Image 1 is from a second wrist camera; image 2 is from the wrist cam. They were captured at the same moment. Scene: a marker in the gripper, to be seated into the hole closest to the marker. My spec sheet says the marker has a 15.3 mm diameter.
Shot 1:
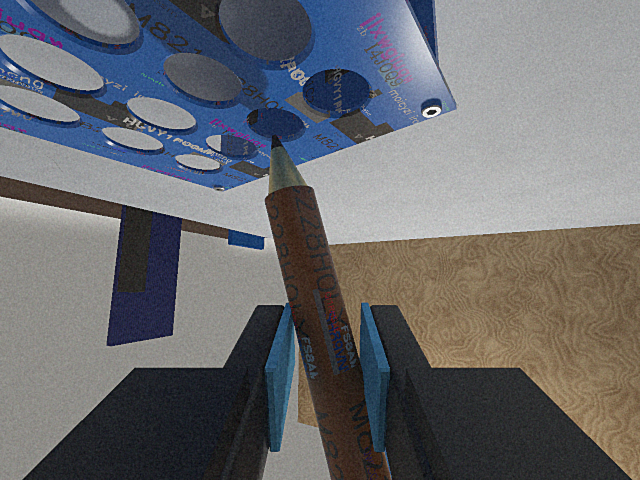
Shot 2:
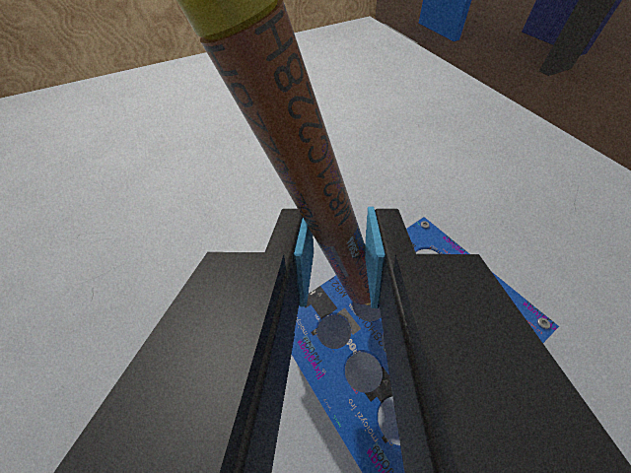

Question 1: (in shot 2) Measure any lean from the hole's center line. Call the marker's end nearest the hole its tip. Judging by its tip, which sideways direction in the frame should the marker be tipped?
Left
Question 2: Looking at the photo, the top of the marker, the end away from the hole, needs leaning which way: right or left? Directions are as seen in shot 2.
right
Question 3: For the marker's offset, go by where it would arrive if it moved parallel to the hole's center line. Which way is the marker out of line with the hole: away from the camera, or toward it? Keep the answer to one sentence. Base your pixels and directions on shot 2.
It is out of line toward the camera.
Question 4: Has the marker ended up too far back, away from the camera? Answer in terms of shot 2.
No
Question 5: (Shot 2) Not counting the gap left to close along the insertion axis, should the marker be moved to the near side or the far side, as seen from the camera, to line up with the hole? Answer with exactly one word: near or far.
far
